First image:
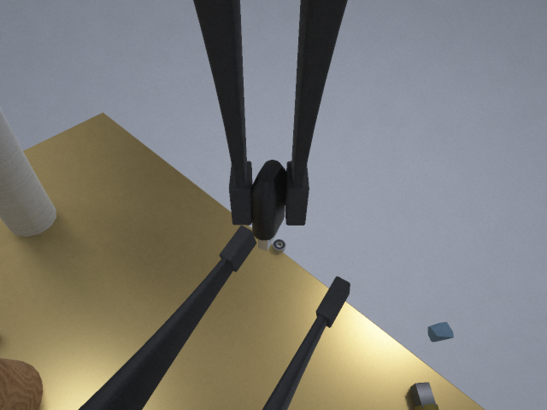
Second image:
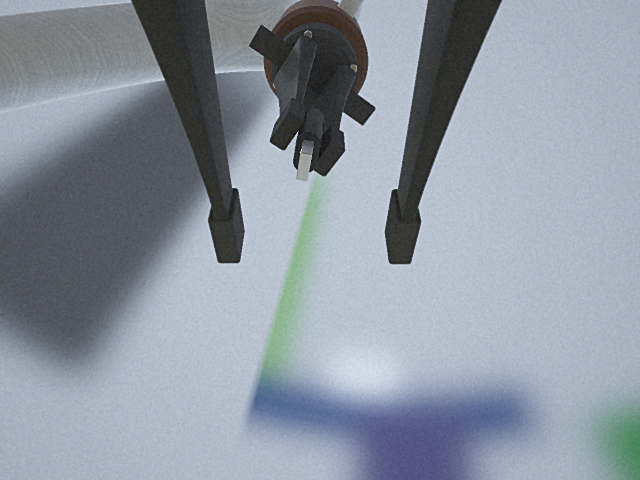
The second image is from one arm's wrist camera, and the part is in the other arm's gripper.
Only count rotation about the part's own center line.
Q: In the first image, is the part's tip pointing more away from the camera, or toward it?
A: Away
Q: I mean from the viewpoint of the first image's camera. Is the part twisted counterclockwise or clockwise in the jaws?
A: Clockwise
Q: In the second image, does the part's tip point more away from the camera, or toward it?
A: Toward
